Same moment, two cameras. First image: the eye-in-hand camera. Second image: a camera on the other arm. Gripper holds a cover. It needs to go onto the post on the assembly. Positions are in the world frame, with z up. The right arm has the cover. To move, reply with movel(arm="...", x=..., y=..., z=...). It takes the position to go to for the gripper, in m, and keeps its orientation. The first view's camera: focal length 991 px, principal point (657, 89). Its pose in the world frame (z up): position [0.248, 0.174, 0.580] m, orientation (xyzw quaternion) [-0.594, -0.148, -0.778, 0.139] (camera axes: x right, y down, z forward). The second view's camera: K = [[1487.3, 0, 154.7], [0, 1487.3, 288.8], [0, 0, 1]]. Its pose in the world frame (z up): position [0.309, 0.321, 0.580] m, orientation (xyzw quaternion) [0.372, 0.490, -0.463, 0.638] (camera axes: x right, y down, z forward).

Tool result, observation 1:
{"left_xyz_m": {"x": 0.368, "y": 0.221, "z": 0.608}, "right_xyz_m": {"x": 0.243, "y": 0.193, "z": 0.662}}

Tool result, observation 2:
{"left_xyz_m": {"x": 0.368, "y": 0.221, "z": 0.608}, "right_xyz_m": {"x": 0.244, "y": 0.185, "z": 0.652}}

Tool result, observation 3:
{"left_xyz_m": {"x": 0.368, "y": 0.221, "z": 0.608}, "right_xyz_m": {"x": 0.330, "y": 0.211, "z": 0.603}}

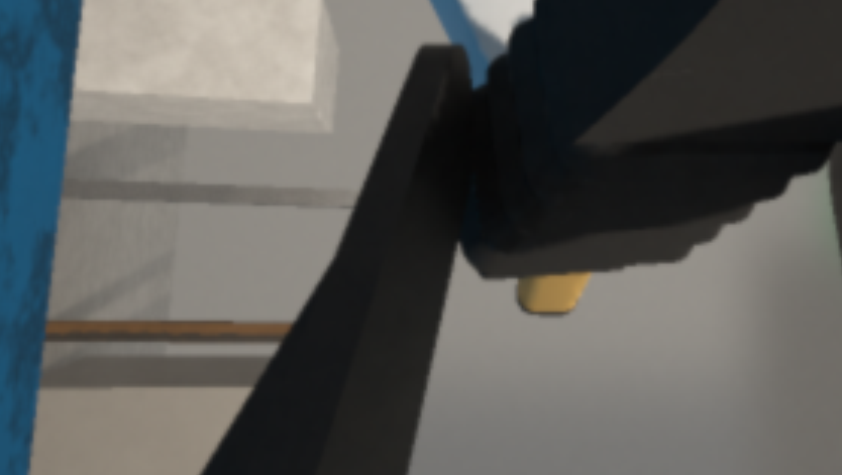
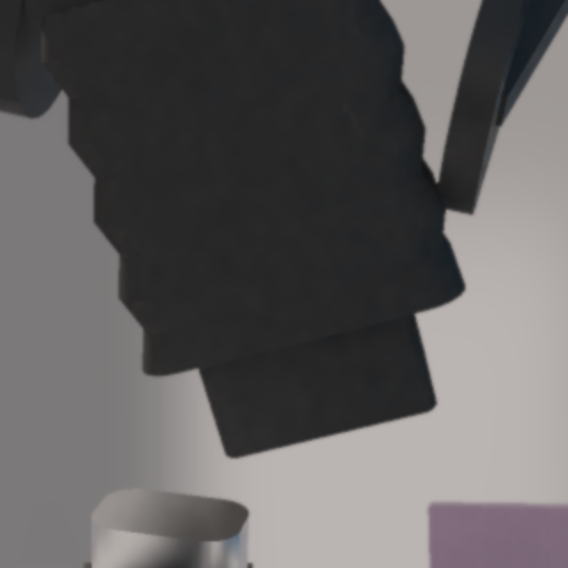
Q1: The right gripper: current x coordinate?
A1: 0.330 m
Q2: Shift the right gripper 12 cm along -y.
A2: movel(arm="right", x=0.330, y=0.091, z=0.603)
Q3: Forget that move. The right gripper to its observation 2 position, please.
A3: movel(arm="right", x=0.244, y=0.185, z=0.652)
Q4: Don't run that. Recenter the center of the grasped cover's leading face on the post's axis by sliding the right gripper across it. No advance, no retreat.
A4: movel(arm="right", x=0.328, y=0.229, z=0.612)
